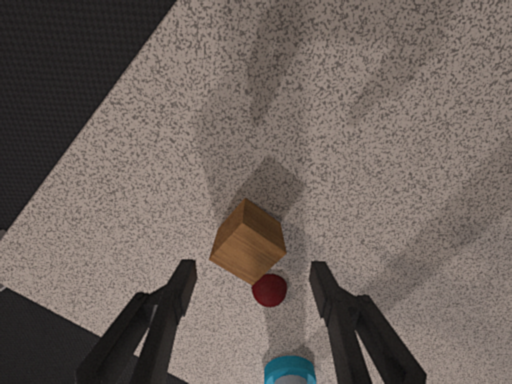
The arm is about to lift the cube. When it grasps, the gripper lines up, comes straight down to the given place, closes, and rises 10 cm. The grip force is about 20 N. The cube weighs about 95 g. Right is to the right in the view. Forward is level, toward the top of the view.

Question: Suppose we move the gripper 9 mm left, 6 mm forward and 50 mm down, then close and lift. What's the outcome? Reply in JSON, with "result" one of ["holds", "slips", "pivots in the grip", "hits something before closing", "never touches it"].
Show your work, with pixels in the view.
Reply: Open fingertips: [200, 223] and [287, 224]
Their height above the table: 51 mm
Way in: clear.
The fingers overlap it by 3 mm from their tips.
They meet a corner or a slope.
That's too steep for friction to hold.
Answer: {"result": "slips"}

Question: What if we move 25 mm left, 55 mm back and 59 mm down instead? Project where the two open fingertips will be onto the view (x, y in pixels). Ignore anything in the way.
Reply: [193, 267] and [267, 268]

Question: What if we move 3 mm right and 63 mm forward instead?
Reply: [190, 184] and [326, 186]

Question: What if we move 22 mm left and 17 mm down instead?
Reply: [174, 252] and [275, 253]

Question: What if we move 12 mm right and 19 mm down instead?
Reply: [217, 250] and [318, 252]
